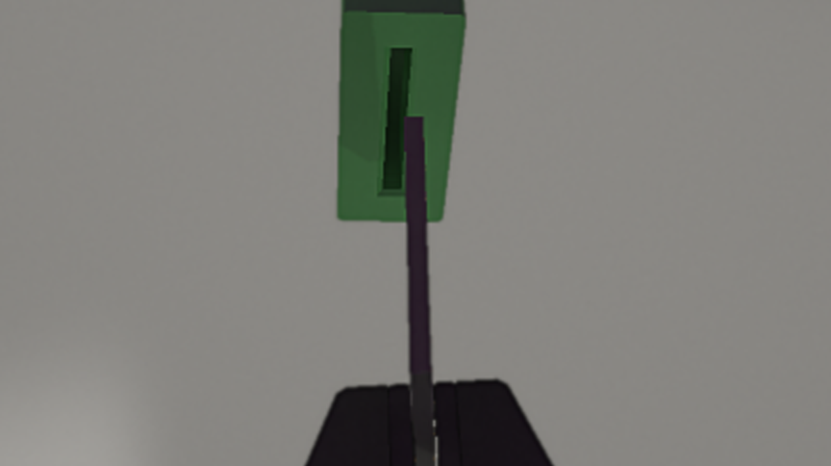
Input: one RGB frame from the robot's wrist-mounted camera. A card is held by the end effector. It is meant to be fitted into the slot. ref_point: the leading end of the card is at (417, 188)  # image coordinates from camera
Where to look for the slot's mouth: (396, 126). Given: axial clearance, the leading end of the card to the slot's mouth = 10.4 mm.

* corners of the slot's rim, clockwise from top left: (390, 51), (412, 52), (401, 193), (382, 193)
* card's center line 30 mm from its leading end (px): (423, 421)
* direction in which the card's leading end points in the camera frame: [-0.02, -0.72, 0.69]
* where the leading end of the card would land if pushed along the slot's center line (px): (414, 123)
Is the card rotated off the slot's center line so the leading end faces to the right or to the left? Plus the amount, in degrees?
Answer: right, 1 degree
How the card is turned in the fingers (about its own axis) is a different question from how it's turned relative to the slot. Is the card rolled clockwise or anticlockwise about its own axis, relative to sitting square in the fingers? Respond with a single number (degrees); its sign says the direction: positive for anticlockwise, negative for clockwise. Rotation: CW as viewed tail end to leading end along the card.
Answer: 0
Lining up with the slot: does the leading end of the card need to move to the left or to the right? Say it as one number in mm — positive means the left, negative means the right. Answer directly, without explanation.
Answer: +2.2
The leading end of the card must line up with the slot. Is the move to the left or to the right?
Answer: left
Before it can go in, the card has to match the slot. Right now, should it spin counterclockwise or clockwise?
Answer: clockwise
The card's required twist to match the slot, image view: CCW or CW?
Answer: CW
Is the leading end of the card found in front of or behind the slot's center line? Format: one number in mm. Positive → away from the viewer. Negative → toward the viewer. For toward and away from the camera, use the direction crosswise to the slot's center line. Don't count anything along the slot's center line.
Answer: -0.5
